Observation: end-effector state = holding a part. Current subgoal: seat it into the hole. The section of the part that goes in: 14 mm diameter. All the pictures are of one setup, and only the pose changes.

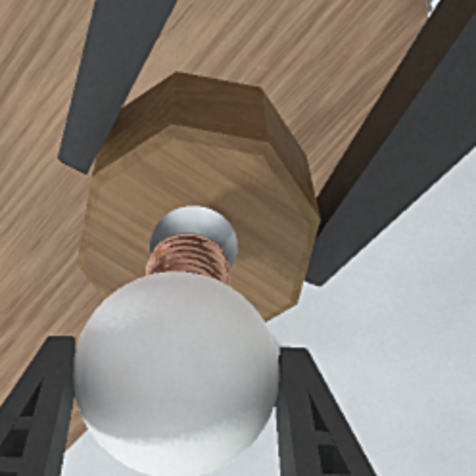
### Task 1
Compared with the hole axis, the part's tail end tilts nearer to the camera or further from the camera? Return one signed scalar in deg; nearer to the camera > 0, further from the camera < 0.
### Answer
-5
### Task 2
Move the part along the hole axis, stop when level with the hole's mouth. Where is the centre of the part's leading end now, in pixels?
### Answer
[189, 235]
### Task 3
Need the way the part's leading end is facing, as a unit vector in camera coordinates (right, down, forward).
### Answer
[0.10, -0.54, 0.84]

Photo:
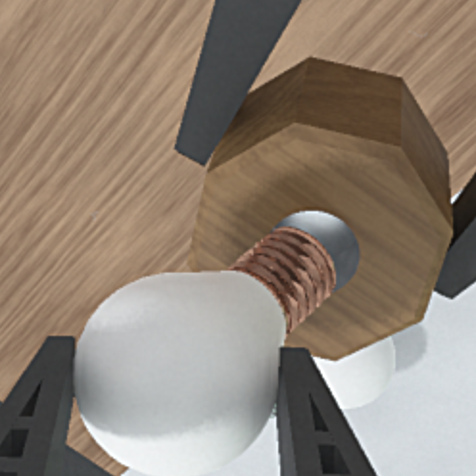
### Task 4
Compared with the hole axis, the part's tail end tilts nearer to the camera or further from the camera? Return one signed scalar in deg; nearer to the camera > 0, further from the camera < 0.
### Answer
-16
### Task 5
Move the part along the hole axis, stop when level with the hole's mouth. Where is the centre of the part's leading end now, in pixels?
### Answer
[305, 241]
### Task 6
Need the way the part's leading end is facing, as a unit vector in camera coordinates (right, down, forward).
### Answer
[0.65, -0.55, 0.52]

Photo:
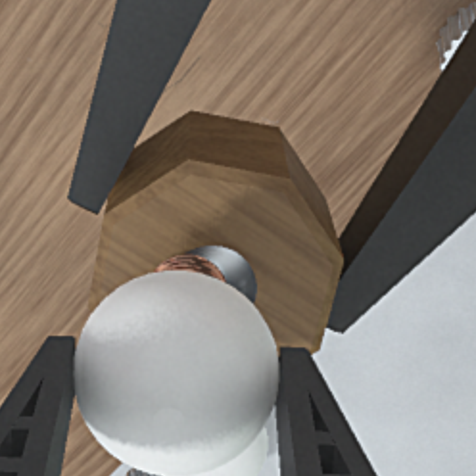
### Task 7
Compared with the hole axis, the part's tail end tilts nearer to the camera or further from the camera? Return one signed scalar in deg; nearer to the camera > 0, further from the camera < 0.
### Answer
0
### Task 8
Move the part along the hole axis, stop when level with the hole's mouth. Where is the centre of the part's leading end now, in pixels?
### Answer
[187, 289]
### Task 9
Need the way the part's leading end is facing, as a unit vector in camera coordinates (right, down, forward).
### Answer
[0.09, -0.41, 0.91]

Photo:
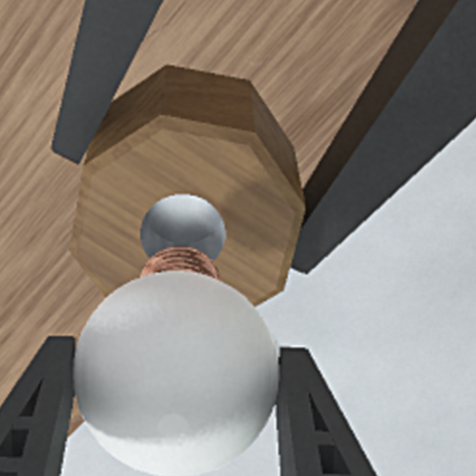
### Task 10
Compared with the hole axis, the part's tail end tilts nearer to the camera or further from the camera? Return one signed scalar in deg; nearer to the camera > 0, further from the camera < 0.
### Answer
0
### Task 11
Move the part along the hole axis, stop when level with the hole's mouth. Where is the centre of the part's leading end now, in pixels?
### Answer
[182, 234]
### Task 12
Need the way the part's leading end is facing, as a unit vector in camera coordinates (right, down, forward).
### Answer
[0.05, -0.46, 0.89]

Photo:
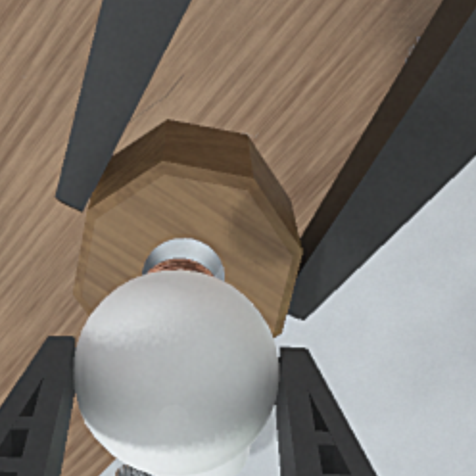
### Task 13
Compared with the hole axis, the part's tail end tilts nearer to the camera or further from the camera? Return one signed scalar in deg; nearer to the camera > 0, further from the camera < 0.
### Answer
0
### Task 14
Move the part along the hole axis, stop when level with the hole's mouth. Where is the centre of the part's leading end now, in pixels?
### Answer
[181, 249]
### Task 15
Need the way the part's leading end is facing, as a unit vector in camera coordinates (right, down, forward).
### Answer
[0.05, -0.39, 0.92]

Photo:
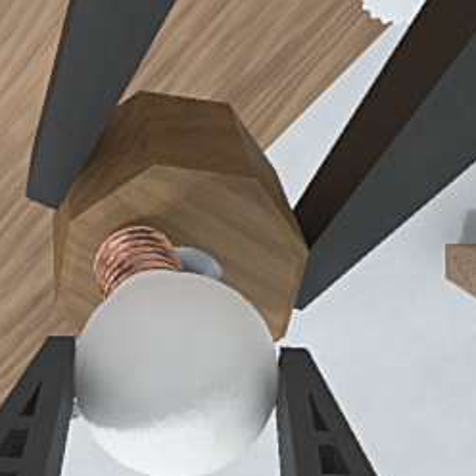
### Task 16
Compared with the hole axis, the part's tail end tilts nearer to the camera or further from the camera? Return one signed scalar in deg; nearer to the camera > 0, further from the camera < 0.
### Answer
-6
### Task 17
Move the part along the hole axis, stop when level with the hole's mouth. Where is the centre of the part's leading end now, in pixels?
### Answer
[133, 256]
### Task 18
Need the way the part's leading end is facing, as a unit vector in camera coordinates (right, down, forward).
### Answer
[-0.19, -0.58, 0.79]

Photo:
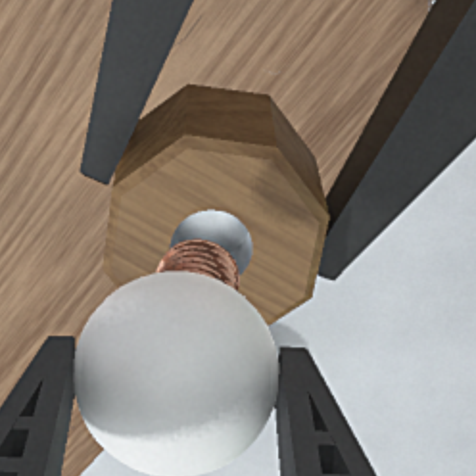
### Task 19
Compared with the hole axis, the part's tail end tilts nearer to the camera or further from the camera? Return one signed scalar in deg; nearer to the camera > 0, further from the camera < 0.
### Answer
-3
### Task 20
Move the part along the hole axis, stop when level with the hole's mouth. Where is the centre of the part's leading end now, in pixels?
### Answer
[200, 214]
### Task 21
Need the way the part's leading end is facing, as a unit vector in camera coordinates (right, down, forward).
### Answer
[0.15, -0.50, 0.85]
